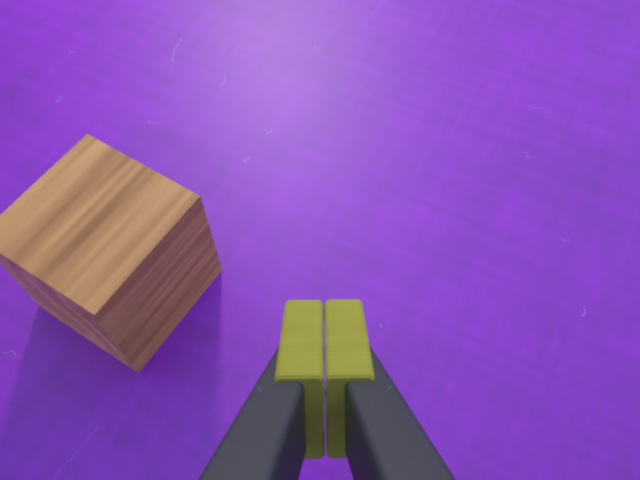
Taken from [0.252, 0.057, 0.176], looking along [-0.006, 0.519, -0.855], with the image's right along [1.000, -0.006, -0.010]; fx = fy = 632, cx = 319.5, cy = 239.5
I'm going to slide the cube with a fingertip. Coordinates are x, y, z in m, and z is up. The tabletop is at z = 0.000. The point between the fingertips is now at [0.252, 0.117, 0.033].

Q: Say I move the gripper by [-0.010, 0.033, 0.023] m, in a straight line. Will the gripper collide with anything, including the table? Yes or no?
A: No
